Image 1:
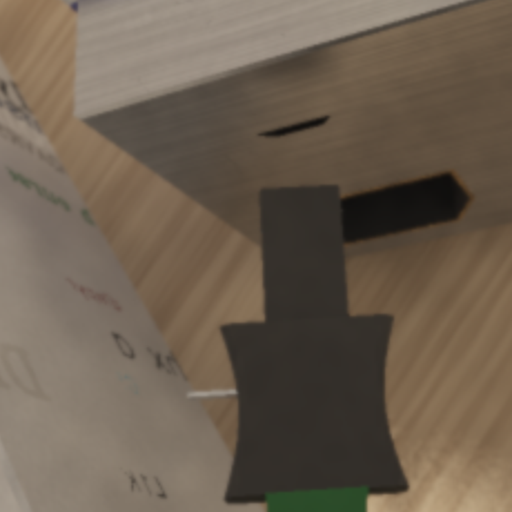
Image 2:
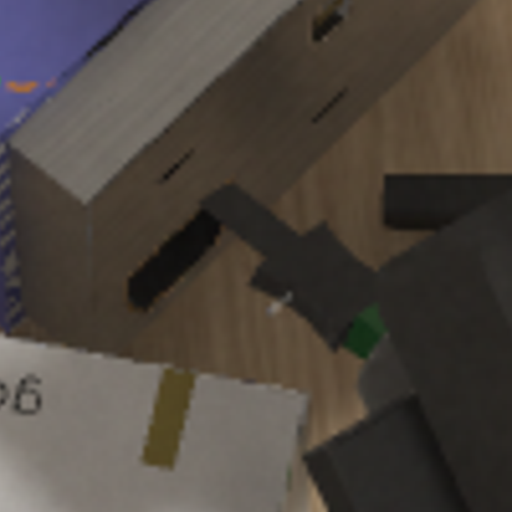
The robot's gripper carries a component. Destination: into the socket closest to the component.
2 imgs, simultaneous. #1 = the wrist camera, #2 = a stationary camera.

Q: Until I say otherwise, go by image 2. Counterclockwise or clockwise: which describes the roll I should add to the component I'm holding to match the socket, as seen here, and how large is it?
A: Counterclockwise, 23°.

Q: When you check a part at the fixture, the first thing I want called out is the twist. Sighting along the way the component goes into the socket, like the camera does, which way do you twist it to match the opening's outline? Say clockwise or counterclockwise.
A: counterclockwise
